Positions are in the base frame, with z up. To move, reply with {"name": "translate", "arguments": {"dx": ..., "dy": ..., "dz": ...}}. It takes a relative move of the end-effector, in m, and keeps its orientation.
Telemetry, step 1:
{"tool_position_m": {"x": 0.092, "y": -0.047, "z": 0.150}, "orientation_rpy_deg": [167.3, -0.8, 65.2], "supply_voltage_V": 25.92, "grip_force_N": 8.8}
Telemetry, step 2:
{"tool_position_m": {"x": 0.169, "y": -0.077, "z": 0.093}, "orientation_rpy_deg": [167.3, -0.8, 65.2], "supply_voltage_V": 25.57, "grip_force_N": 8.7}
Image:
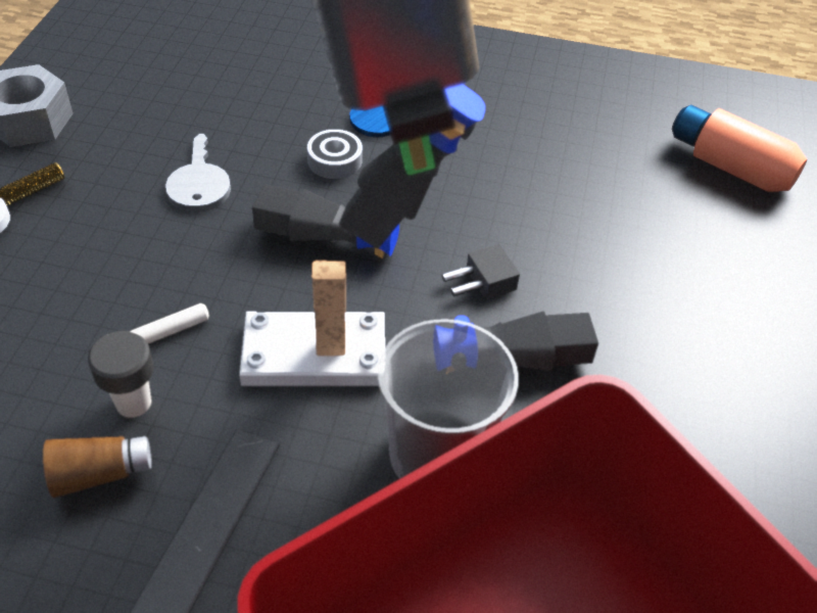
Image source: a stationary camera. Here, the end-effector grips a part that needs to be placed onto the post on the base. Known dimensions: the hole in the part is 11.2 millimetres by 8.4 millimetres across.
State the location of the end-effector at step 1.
{"x": 0.092, "y": -0.047, "z": 0.150}
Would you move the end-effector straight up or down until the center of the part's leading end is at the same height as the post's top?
{"name": "translate", "arguments": {"dx": 0.000, "dy": 0.000, "dz": -0.015}}
